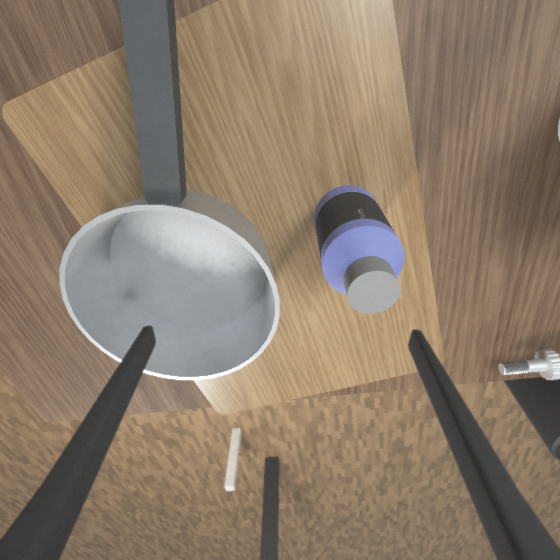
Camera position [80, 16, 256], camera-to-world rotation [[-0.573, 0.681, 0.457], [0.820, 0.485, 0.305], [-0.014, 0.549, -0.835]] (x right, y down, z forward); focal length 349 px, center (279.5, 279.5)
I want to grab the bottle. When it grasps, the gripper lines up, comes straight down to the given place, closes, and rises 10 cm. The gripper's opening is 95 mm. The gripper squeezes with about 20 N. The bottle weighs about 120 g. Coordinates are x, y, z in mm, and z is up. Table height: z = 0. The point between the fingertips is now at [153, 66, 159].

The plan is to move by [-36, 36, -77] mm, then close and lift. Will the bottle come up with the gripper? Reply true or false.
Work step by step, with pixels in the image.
Open fingertips: [288, 226] and [464, 228]
Their height above the table: 82 mm
Way in: clear.
Between the pads: nothing. They close 6 mm to the side of it.
Answer: false

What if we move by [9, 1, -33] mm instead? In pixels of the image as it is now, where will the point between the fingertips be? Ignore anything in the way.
[273, 299]

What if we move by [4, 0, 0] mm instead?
[275, 342]

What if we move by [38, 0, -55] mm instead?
[243, 309]

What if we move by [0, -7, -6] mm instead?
[267, 318]
